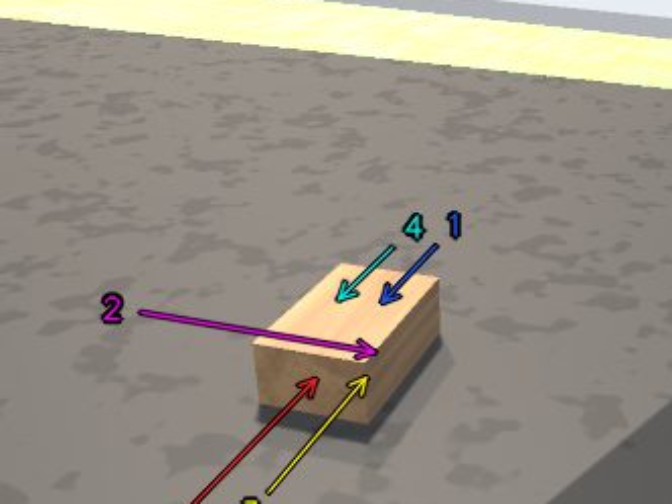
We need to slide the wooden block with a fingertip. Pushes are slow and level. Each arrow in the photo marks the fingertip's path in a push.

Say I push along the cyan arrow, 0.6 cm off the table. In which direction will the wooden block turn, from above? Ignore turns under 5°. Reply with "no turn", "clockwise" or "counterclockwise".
counterclockwise
